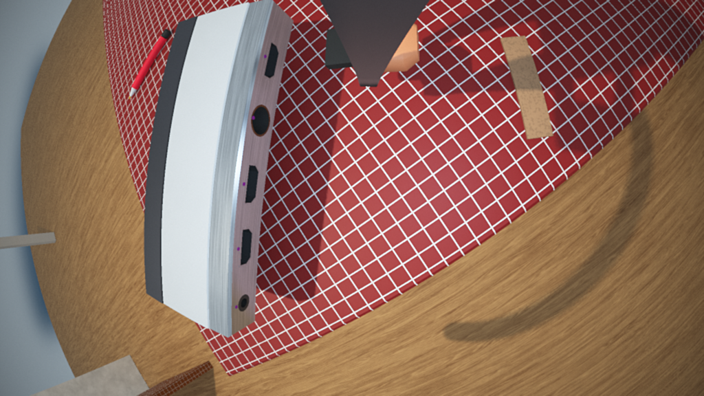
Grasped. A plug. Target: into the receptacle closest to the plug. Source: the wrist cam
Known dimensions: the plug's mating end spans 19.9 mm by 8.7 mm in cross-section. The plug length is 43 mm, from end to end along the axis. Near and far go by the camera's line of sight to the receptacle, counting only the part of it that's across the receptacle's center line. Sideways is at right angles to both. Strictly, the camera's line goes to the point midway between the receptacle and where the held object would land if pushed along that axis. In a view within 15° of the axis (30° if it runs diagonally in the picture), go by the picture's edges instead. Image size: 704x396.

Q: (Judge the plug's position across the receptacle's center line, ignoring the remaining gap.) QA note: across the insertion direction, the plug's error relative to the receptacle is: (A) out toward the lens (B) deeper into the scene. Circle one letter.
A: A

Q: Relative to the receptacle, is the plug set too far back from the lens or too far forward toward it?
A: Too far forward toward the lens, 6.7 mm.

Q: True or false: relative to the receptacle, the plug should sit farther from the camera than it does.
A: True

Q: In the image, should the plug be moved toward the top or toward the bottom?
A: Bottom

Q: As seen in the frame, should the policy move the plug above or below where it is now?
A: Below

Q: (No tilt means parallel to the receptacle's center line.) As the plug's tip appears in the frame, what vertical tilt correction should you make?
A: Tip tilted up

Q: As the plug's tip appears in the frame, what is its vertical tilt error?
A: Tip tilted down
